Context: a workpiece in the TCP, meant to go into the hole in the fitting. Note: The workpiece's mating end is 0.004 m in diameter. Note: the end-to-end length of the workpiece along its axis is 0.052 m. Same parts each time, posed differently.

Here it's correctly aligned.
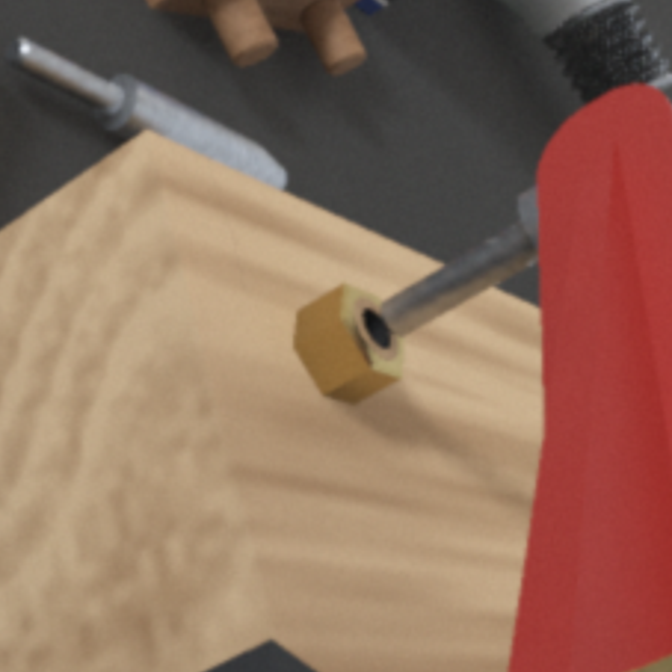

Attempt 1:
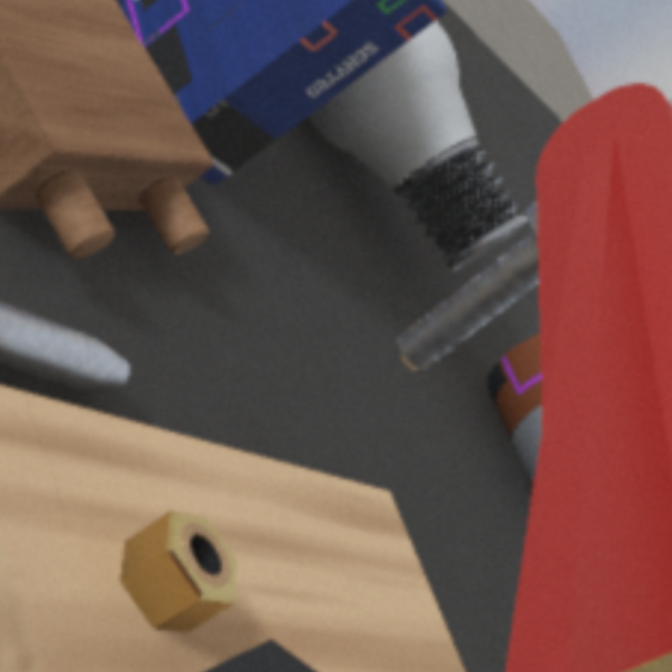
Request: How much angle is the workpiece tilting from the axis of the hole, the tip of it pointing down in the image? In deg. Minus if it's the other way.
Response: 4
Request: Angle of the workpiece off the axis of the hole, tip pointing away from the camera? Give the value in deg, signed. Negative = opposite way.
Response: 0

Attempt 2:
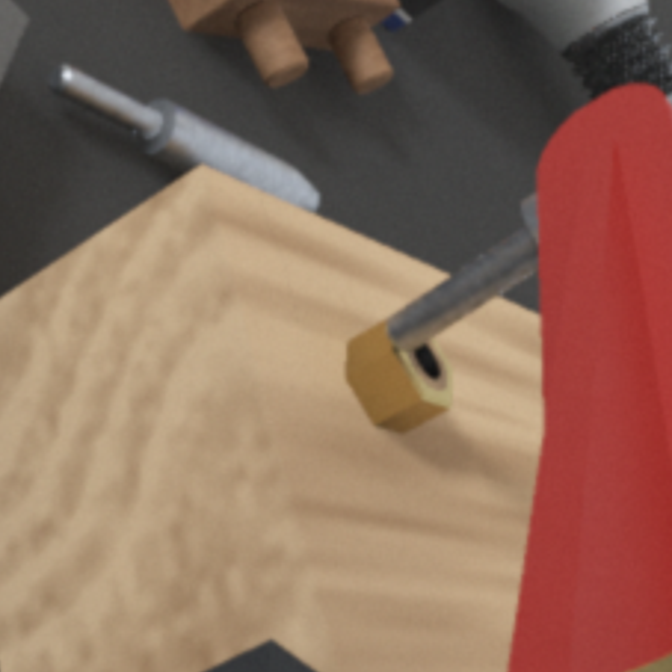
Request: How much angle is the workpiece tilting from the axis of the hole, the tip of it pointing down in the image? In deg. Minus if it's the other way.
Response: 3
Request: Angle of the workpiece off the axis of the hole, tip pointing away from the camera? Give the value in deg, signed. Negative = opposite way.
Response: -3

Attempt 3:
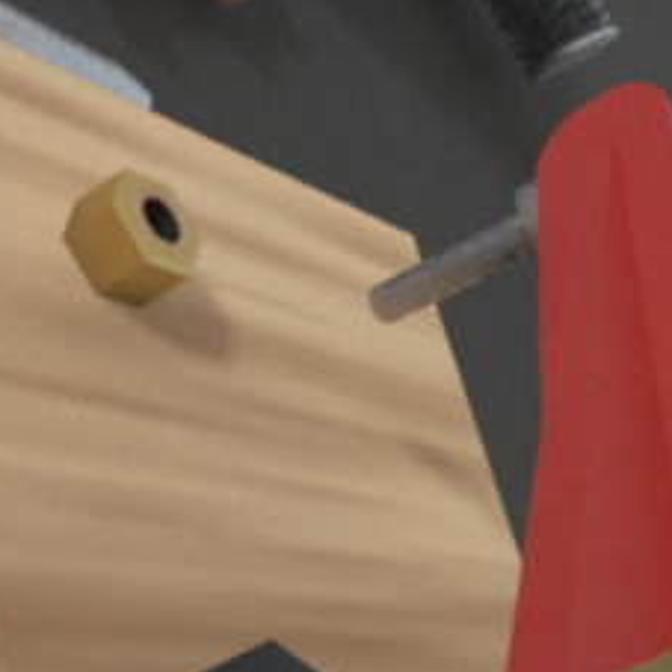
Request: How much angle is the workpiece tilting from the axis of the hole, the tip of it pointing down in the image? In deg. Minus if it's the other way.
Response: -4
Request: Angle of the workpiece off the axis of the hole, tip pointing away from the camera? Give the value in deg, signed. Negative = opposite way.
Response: -2

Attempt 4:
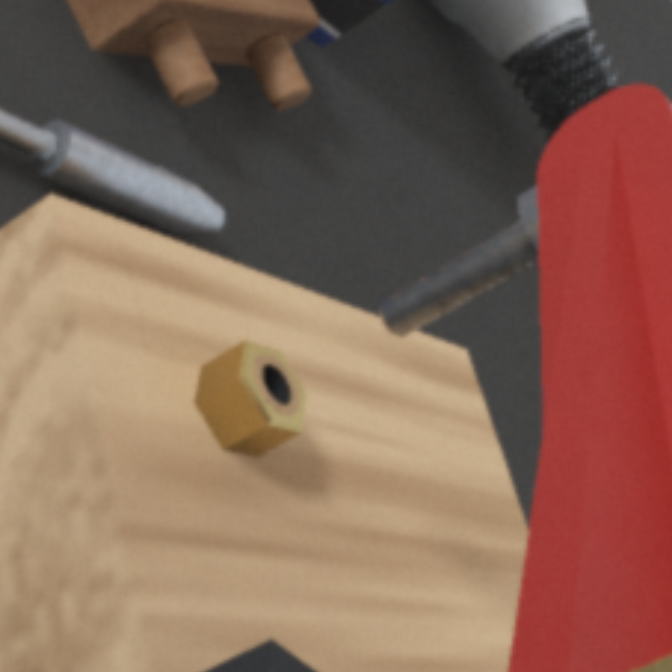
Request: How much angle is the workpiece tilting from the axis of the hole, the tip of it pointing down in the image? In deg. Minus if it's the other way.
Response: 0
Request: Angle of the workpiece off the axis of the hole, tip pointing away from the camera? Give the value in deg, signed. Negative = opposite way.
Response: 0

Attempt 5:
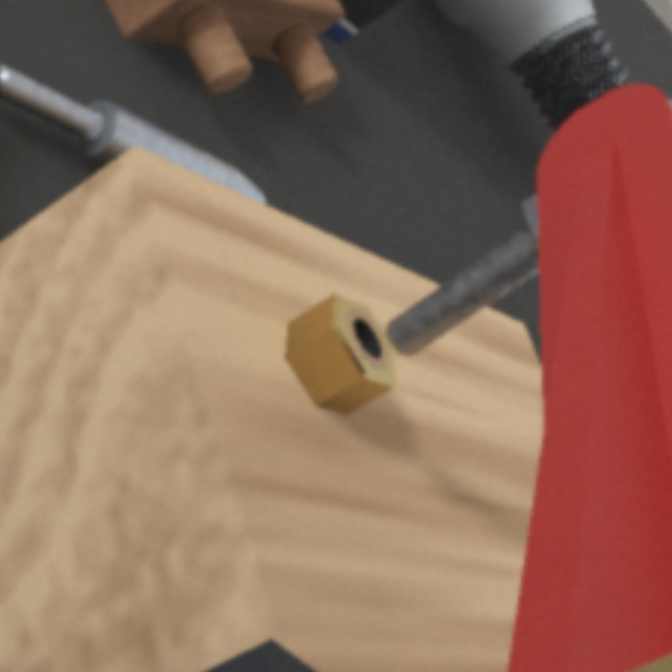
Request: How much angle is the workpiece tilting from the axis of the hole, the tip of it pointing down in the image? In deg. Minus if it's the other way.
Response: 3
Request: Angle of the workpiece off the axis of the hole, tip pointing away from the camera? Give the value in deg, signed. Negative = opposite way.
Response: -3

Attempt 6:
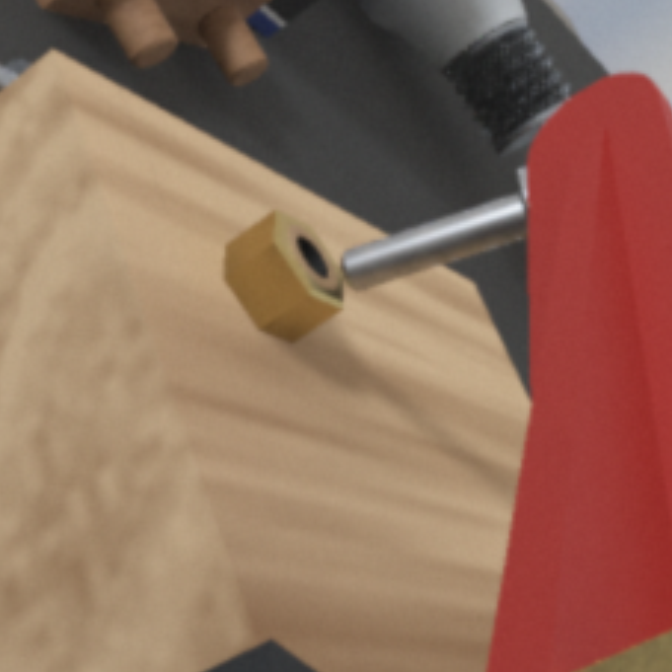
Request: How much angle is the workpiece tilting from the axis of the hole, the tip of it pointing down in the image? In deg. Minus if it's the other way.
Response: -16
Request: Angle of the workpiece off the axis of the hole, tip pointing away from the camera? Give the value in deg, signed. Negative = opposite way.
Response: -8

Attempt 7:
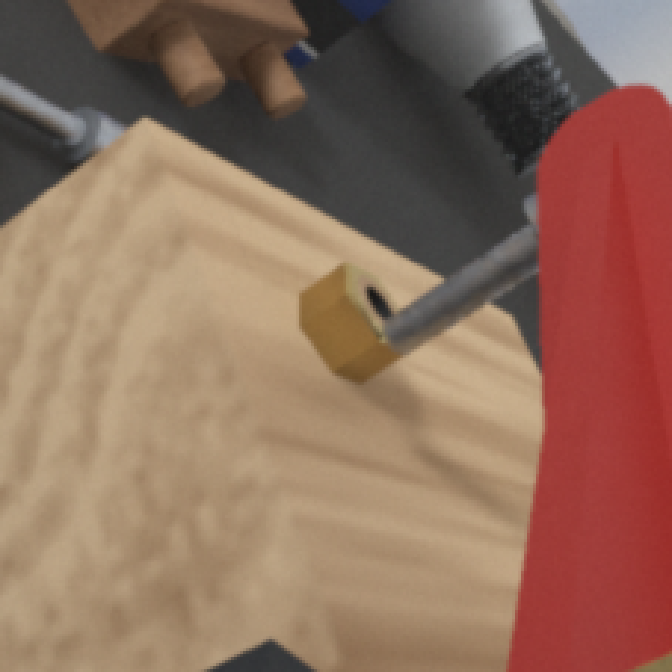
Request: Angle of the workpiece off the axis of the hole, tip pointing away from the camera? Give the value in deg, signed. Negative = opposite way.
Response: -3
